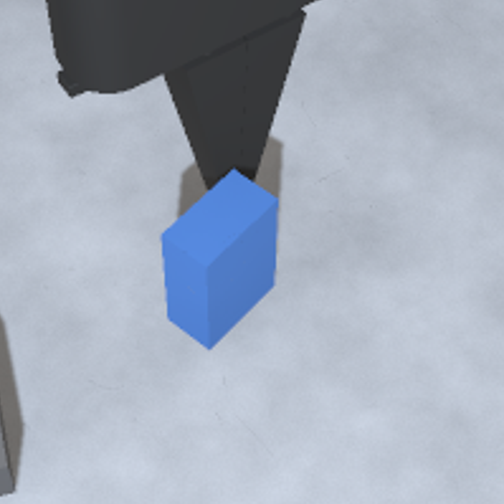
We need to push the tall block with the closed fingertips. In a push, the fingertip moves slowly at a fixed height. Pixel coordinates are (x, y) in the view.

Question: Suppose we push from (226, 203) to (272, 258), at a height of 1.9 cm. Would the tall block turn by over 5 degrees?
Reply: Yes
